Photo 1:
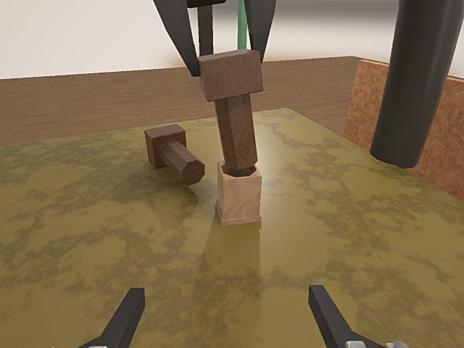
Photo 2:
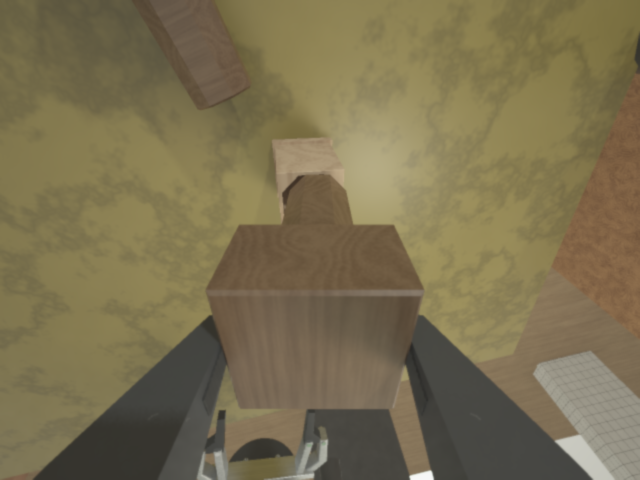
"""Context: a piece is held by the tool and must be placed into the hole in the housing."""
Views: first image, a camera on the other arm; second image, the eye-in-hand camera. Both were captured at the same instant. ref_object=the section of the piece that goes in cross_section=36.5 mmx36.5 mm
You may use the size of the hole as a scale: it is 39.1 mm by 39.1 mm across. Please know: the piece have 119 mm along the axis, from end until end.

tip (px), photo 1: [241, 162]
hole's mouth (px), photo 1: [238, 168]
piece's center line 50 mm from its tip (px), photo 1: [235, 121]
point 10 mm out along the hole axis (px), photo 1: [238, 160]
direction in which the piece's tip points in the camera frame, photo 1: [0.15, 0.88, 0.44]
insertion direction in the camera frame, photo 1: [-0.01, 0.87, 0.49]
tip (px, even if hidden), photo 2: [318, 200]
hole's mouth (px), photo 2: [311, 201]
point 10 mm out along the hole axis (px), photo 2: [313, 208]
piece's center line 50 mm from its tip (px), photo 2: [317, 240]
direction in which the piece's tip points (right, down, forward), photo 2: [0.00, -0.53, 0.85]
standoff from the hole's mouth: 5 mm
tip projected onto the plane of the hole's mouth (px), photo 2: [317, 197]
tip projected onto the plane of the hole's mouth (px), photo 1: [241, 166]
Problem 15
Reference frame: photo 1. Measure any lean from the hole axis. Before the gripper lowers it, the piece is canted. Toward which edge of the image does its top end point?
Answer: Left
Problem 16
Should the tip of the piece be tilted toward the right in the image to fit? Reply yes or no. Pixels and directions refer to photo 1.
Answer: no
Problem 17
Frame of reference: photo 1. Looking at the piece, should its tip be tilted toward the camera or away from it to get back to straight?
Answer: away
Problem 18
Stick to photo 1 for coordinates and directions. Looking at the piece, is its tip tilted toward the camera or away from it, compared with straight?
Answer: toward
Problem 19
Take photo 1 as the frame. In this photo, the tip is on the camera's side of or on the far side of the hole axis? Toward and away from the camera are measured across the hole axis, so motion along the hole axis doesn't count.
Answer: far side
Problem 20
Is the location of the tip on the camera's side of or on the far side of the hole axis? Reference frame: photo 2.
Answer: camera's side
